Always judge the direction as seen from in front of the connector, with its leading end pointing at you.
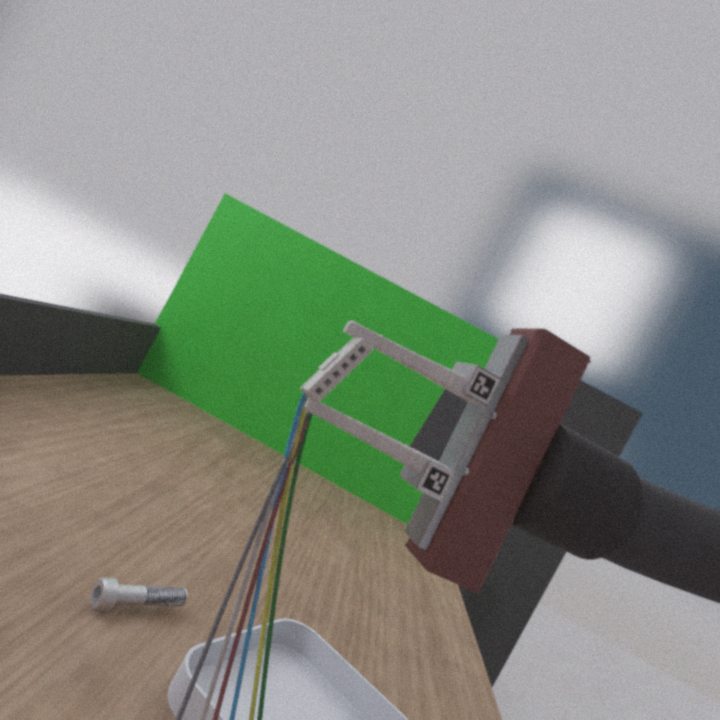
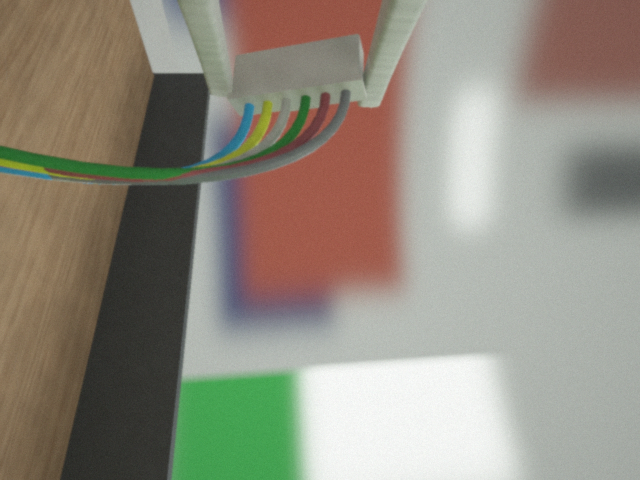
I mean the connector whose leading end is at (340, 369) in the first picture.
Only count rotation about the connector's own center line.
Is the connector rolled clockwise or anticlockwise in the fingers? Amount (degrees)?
clockwise, 19.7°

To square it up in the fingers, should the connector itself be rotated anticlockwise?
yes
